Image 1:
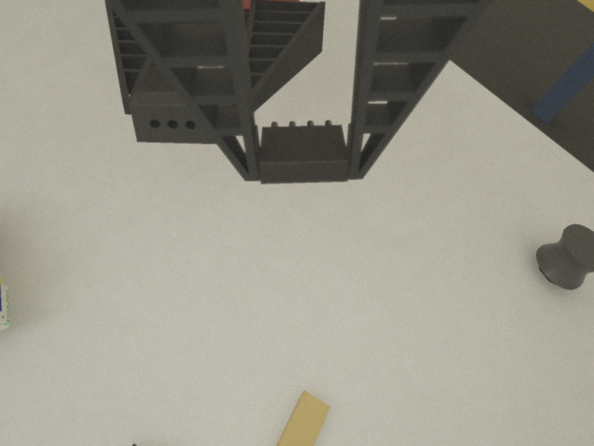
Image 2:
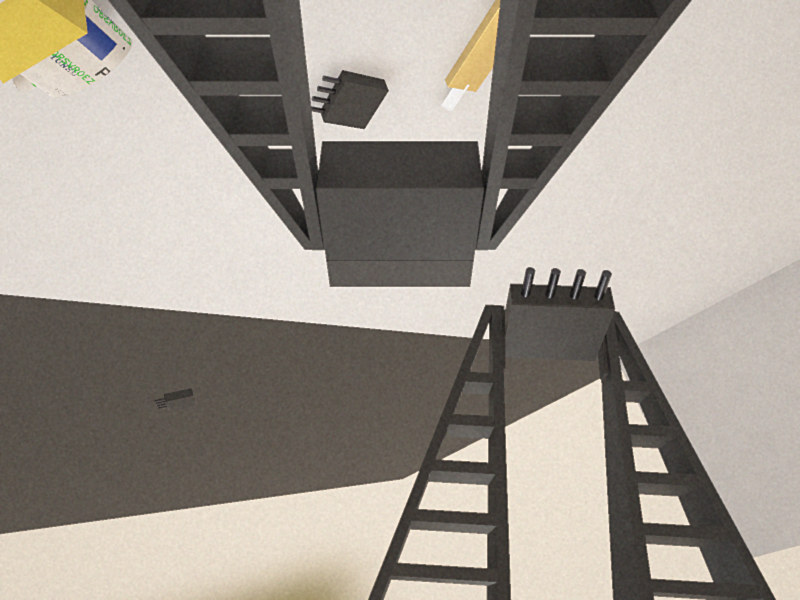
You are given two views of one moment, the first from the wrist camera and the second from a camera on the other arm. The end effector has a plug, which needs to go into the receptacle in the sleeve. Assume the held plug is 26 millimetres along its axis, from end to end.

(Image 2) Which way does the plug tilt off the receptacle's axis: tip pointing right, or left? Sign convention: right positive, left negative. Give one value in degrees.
-1
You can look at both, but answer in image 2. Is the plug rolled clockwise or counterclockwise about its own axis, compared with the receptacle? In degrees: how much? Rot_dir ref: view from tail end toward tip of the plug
counterclockwise, 3 degrees
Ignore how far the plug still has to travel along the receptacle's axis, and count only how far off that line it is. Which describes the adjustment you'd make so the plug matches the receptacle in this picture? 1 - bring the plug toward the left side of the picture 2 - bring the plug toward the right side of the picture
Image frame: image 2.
1
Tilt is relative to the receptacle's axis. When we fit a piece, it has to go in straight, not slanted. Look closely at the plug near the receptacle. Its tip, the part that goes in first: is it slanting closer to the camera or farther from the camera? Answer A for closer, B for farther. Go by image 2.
B
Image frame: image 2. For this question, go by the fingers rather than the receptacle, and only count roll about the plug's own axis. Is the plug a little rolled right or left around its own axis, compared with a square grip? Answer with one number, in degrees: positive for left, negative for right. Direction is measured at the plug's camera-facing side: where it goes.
0
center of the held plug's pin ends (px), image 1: (301, 123)
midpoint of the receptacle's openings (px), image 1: (181, 125)
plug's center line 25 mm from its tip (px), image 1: (303, 170)
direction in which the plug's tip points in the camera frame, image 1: [-0.02, -0.62, 0.79]
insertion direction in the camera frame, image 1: [-0.01, -0.65, 0.76]
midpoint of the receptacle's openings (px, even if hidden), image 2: (400, 264)
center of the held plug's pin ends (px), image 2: (568, 271)
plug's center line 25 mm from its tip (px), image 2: (547, 345)
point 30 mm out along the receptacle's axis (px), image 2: (400, 347)
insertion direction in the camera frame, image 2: [0.00, -0.62, -0.79]
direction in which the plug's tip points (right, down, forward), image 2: [-0.01, -0.65, -0.76]
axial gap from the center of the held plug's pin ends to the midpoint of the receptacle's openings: 0.3 mm
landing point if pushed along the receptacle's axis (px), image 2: (568, 271)
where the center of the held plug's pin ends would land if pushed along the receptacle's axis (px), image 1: (301, 123)
